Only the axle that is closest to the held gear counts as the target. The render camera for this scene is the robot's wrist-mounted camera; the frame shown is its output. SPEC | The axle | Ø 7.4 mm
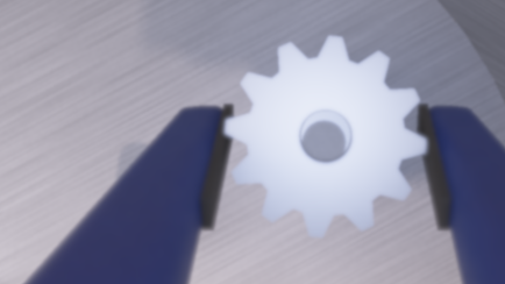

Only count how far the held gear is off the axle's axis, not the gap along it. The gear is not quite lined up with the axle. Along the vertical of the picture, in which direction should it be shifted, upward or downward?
Downward
